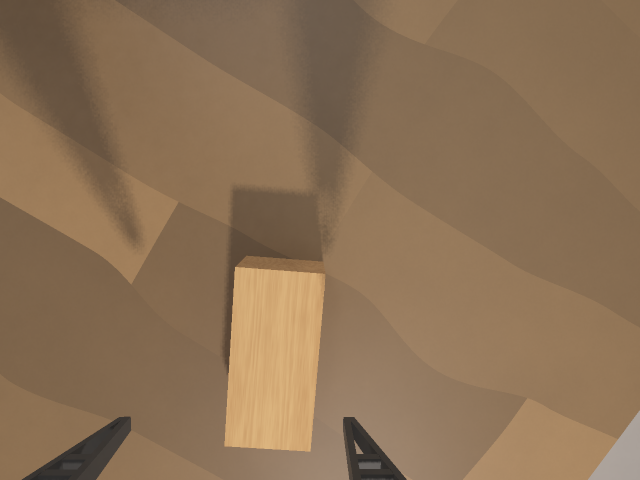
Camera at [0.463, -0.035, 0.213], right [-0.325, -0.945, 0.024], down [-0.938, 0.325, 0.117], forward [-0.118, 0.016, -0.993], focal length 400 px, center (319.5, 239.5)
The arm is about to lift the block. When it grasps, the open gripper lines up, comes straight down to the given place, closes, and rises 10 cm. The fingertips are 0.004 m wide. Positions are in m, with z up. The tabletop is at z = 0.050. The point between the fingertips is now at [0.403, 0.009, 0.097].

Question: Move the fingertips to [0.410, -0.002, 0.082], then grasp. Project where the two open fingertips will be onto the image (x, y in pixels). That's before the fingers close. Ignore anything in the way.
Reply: [173, 371] and [364, 372]

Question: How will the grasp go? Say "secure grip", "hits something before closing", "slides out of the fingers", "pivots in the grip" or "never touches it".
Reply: never touches it

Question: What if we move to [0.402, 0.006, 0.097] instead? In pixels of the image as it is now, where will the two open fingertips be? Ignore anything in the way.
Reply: [141, 422] and [353, 422]

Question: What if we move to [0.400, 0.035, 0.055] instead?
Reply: [121, 392] and [279, 392]

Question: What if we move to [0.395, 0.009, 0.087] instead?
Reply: [152, 427] and [348, 428]
